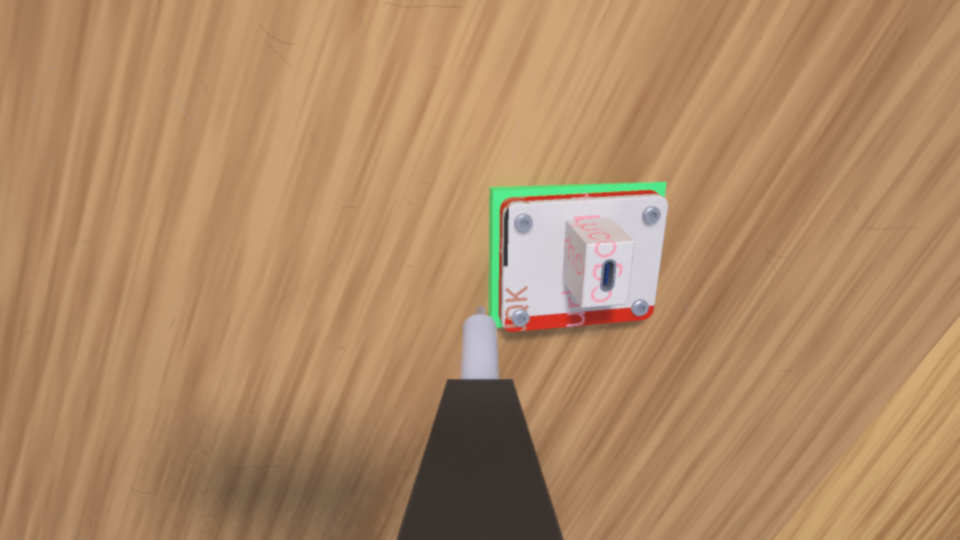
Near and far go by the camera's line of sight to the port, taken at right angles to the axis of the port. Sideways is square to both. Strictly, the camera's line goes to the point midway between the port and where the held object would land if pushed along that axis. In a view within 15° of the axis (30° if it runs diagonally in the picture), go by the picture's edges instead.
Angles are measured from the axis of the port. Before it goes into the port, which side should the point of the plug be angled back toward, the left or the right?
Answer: It should be angled back toward the left.
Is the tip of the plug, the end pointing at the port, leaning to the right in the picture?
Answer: Yes
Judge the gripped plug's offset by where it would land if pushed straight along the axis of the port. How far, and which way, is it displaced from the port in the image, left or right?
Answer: 34 mm left
